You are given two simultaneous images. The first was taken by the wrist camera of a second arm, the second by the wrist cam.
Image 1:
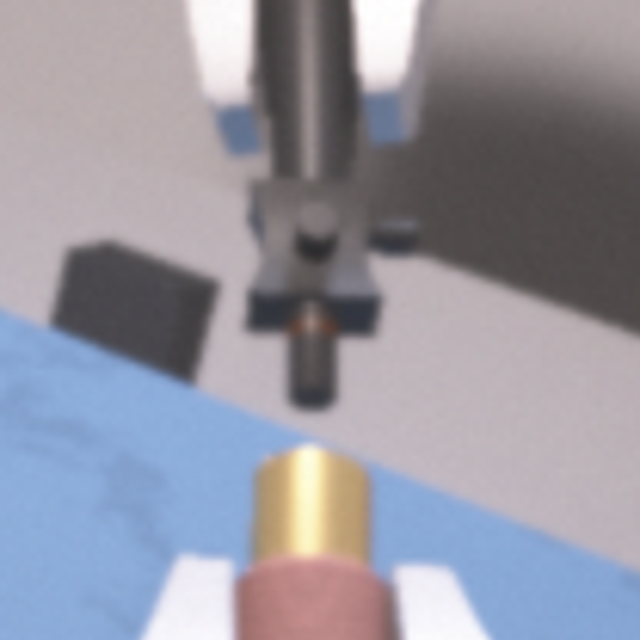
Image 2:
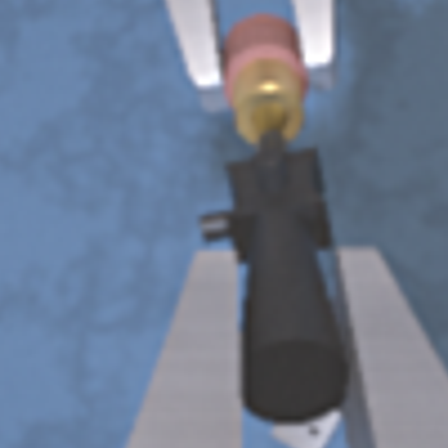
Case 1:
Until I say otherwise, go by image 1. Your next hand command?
It's lined up and straight, so slide it straight in.
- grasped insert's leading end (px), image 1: (312, 400)
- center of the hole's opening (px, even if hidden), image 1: (311, 474)
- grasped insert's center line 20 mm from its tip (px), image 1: (312, 217)
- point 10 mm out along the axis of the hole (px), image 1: (312, 374)
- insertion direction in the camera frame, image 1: [-0.06, 0.84, -0.54]
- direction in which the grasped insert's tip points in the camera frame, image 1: [-0.06, 0.84, -0.54]
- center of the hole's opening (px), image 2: (269, 118)
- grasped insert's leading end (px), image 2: (272, 144)
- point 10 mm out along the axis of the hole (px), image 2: (273, 153)
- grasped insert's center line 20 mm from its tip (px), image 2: (279, 225)
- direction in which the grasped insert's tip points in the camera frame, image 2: [0.03, -0.49, 0.87]
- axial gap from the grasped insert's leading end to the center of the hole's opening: 7.3 mm
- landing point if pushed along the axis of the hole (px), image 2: (269, 118)
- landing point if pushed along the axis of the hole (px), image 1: (311, 474)
